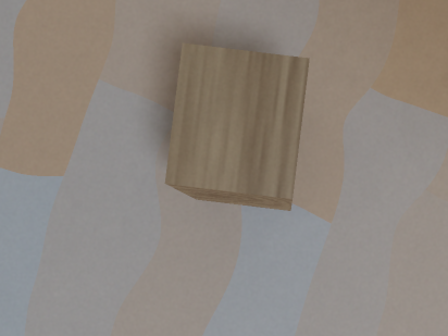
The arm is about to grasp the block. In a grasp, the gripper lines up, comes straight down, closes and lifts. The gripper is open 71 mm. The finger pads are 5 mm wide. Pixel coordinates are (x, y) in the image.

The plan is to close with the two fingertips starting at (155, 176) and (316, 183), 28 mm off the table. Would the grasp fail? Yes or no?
No
